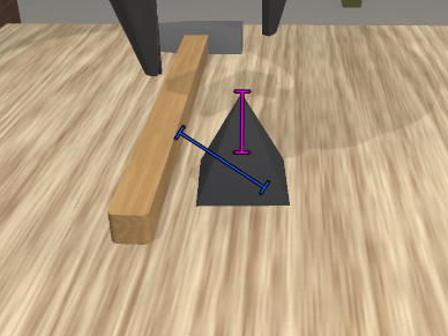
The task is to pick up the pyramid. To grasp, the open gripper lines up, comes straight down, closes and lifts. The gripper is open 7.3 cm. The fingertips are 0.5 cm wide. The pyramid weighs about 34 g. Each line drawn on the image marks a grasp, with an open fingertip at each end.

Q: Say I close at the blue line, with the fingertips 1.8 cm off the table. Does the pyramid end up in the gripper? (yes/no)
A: no
